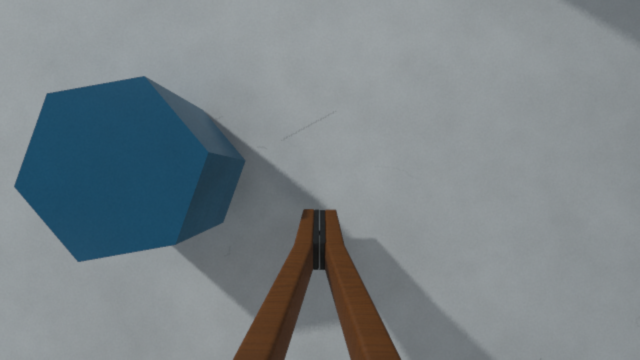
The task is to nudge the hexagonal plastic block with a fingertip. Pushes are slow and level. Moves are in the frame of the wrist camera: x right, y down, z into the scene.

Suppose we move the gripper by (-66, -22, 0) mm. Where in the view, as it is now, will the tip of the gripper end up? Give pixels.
(172, 174)

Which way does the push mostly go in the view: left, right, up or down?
left

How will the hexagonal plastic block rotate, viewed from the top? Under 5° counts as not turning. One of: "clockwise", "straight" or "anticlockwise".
straight

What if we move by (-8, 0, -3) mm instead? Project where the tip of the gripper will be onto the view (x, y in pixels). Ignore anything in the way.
(302, 223)
